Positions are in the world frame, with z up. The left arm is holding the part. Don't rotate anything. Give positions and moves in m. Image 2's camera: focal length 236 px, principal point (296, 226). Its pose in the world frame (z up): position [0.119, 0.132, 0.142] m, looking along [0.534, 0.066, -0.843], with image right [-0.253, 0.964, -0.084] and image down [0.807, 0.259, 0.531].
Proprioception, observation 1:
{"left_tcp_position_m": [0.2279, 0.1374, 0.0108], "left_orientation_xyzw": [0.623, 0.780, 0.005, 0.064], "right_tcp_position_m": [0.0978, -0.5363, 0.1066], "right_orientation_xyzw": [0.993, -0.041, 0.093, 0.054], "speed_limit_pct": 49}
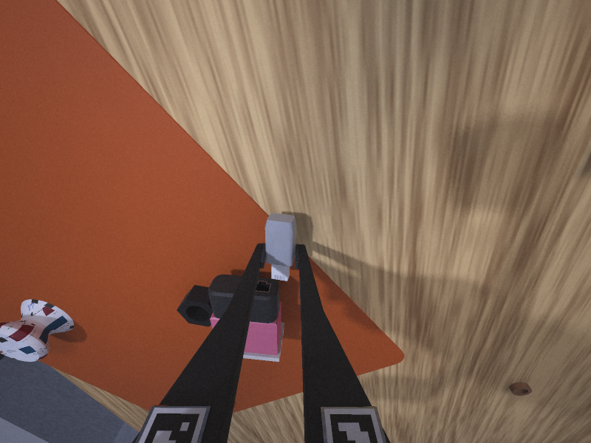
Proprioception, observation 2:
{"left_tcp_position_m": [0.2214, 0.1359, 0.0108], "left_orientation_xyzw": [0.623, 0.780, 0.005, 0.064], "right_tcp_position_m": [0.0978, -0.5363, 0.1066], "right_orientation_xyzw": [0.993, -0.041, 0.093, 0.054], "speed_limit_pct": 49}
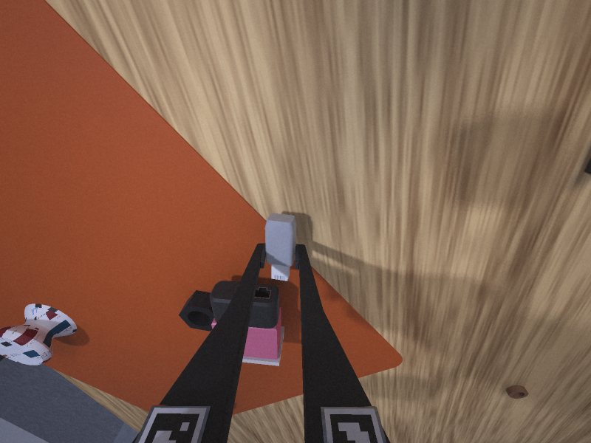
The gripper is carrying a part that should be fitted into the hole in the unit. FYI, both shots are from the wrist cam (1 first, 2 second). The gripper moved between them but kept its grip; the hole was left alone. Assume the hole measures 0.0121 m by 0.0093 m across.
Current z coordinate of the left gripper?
0.0108 m
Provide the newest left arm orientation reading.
[0.623, 0.780, 0.005, 0.064]
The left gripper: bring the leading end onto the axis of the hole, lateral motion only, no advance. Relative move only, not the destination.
[0.0031, -0.0135, 0.0033]
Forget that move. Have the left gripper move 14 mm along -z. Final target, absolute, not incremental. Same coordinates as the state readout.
[0.2214, 0.1359, -0.0032]
